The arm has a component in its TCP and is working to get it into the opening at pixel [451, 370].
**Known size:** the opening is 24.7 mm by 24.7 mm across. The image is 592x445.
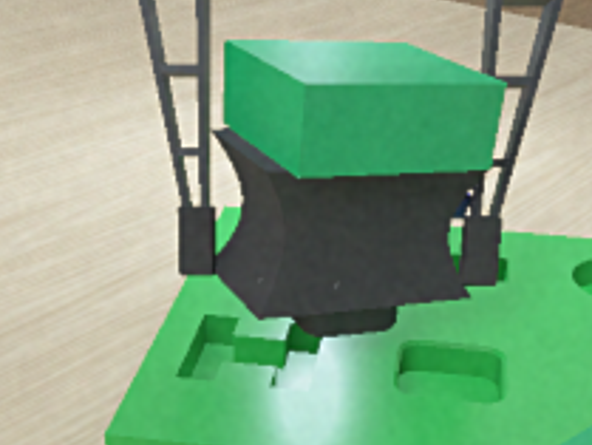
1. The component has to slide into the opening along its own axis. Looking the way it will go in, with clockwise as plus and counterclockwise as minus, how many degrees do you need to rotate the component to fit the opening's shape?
+32°

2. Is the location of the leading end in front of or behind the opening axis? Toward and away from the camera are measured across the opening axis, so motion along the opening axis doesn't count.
behind

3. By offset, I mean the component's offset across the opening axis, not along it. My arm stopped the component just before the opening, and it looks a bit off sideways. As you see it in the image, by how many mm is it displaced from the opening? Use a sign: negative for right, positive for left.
+29 mm

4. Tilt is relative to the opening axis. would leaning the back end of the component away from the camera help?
no

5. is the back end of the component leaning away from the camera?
yes

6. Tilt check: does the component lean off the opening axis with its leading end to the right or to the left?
left

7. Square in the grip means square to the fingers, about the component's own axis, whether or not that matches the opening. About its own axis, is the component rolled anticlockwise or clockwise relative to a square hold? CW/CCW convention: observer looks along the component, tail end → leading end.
anticlockwise

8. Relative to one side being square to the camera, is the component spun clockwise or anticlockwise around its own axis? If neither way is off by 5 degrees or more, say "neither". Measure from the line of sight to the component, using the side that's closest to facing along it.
anticlockwise
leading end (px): (335, 315)
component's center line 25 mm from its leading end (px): (345, 210)
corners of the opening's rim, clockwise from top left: (402, 339), (502, 349), (504, 403), (395, 392)
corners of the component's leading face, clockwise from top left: (273, 301), (355, 293), (398, 329), (311, 339)
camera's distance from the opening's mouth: 23.9 cm

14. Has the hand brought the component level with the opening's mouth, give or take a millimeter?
no
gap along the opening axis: 7 mm
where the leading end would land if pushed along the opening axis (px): (333, 342)
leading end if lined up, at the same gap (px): (455, 341)
